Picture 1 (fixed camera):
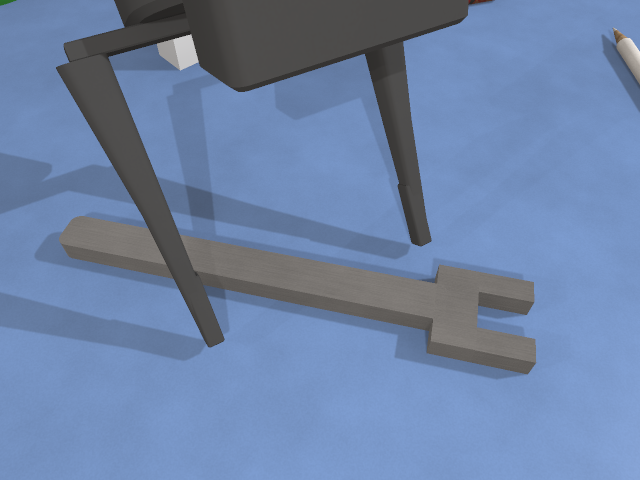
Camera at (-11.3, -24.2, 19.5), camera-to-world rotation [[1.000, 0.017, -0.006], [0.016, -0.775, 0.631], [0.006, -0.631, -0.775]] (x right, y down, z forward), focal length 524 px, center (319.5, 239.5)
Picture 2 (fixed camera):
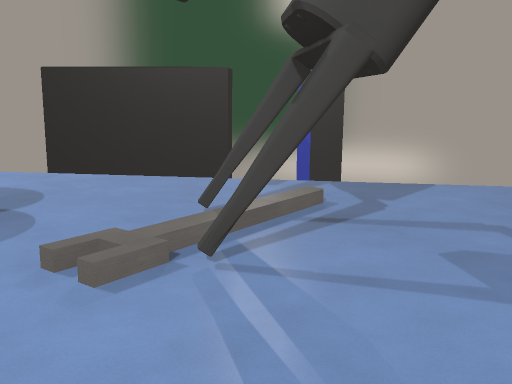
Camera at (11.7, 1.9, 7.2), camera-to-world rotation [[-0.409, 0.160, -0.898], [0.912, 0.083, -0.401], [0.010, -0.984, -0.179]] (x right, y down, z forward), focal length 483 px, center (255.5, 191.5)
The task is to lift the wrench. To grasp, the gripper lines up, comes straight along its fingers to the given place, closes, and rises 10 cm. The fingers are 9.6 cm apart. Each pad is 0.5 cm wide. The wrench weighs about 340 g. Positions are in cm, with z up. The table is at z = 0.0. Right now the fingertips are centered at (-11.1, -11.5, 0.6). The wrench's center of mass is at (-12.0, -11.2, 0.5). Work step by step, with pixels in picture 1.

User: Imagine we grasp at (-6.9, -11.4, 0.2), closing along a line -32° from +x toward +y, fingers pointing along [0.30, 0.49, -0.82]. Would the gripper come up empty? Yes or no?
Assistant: Open fingertips: (329, 247) and (528, 346)
Their height above the table: 0.2 cm
Way in: a finger hits the wrench at (535, 359).
Answer: Yes
